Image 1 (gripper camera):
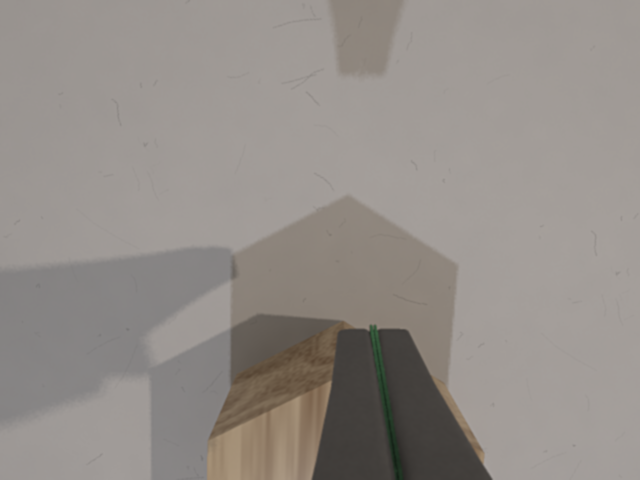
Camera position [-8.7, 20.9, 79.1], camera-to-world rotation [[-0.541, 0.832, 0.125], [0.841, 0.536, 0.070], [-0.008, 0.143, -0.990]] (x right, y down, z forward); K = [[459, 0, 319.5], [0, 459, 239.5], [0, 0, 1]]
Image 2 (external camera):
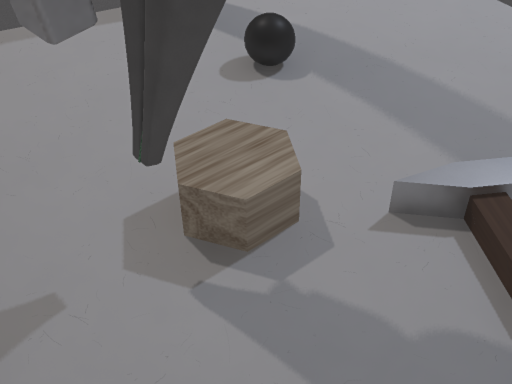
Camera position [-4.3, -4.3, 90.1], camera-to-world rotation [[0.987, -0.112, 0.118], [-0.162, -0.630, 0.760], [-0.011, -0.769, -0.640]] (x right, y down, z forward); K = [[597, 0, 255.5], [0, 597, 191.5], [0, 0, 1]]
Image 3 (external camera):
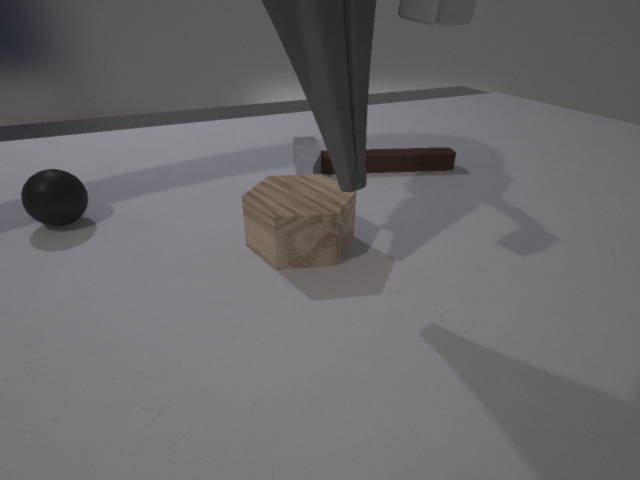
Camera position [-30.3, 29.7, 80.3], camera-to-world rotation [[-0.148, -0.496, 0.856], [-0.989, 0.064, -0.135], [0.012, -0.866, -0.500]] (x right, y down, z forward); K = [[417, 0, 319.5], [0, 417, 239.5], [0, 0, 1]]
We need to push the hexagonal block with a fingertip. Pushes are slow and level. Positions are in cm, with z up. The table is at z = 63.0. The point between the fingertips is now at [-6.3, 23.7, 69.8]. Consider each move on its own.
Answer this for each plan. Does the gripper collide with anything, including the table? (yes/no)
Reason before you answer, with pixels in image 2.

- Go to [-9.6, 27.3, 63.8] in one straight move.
Path of the gripper's tip: [146, 160] to [106, 206]
Height above the table: 6.8 cm to 0.8 cm
Nothing is in the way.
Answer: no

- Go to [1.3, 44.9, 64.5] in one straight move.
Path of the gripper's tip: [146, 160] to [231, 61]
Height above the table: 6.8 cm to 1.5 cm
Nothing is in the way.
Answer: no
